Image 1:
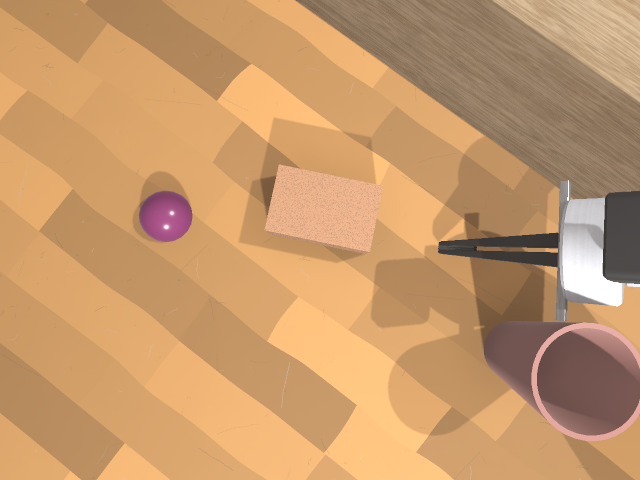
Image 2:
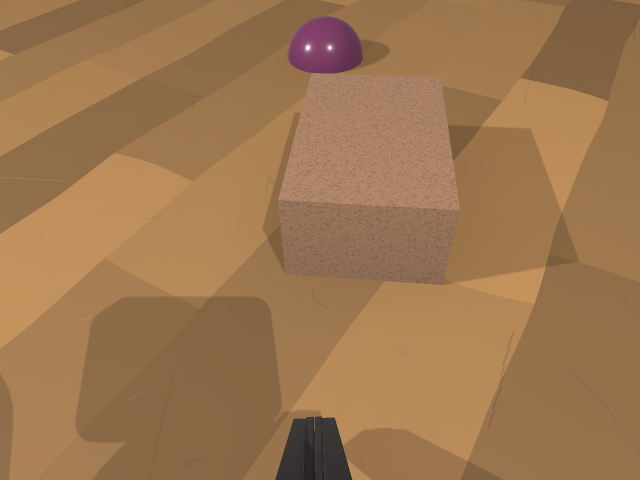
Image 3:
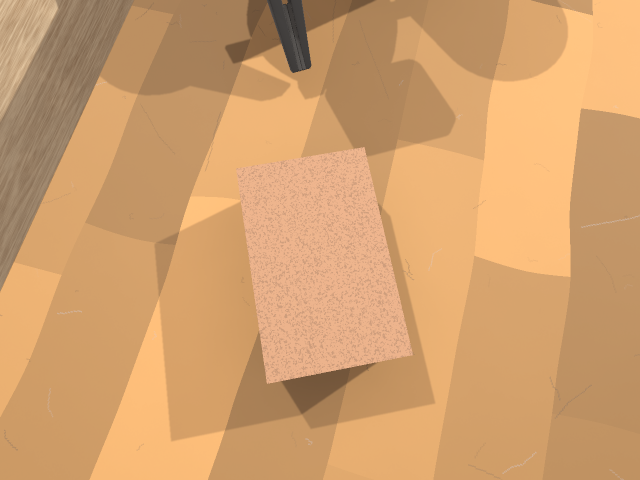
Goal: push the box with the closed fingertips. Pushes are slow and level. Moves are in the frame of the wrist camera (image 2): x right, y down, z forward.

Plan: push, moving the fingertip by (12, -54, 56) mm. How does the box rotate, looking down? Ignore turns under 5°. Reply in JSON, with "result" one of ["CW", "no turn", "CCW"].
{"result": "no turn"}

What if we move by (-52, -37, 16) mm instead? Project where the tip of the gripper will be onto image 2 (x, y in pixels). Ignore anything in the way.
(141, 286)
